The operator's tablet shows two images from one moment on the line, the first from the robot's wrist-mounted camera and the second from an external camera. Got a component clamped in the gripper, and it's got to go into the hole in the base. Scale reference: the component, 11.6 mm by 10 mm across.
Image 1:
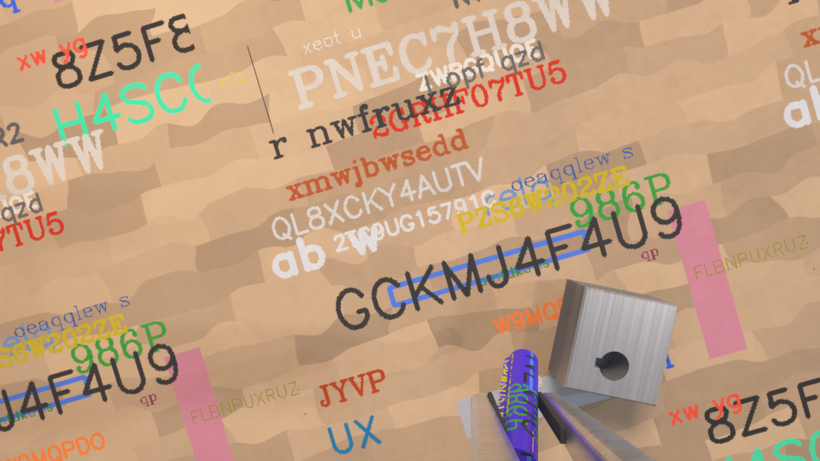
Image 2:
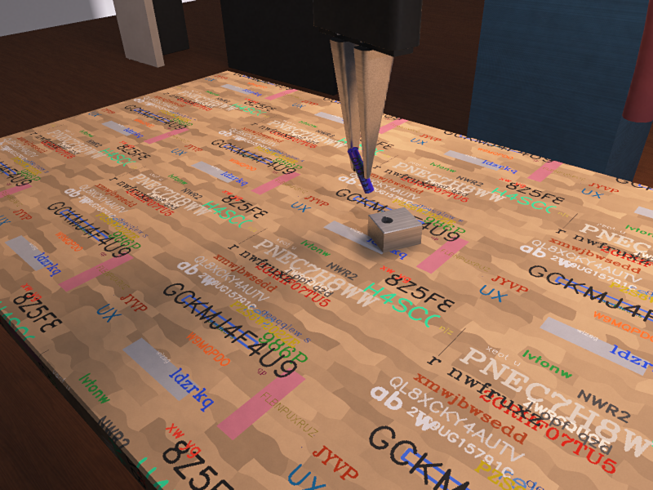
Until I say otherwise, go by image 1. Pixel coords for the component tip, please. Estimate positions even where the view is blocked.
[523, 361]
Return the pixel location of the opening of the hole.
[614, 366]
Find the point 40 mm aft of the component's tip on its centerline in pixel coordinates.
[518, 446]
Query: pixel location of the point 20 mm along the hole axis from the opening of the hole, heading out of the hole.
[639, 385]
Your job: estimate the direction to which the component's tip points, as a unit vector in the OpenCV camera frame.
[0.26, -0.30, 0.92]
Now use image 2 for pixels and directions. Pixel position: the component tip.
[369, 190]
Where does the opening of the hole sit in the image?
[387, 220]
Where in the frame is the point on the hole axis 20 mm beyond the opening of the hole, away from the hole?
[387, 201]
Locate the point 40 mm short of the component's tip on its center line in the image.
[354, 155]
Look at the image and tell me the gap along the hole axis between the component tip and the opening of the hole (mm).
13 mm
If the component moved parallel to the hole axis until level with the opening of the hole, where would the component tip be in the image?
[369, 202]
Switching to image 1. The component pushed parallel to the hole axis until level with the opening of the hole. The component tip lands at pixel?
[515, 350]
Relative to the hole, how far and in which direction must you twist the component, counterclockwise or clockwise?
Twist it 12.2° clockwise.
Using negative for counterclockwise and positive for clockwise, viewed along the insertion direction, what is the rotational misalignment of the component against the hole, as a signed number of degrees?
-12.2°
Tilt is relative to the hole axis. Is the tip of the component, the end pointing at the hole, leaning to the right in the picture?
Yes
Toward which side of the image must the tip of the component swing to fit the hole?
Left
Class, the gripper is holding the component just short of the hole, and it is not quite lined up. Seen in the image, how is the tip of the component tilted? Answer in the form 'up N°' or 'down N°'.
up 16.3°
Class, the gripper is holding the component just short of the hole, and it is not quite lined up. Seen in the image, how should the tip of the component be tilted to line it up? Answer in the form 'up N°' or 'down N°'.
down 16.3°
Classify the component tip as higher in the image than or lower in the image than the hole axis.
Higher
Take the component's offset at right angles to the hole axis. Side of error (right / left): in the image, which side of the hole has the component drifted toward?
Left
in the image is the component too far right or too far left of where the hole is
too far left
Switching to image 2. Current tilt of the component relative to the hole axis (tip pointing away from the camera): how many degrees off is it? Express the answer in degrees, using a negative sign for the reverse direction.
-1.6
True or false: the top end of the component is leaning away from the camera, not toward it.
True
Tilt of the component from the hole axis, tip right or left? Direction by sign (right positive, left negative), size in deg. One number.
21.7
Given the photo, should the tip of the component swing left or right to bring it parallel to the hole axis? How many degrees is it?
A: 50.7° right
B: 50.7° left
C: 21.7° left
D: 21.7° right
C
